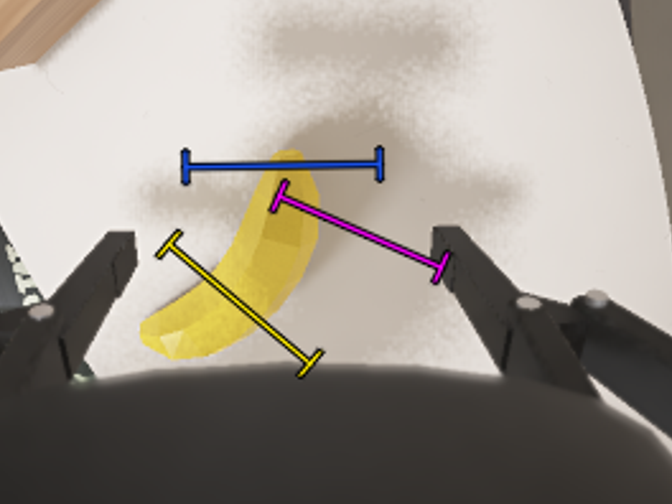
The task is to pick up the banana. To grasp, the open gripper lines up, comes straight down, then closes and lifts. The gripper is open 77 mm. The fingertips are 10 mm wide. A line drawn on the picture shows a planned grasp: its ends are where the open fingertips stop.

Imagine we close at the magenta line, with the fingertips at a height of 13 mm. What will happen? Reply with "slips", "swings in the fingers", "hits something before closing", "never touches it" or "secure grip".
hits something before closing
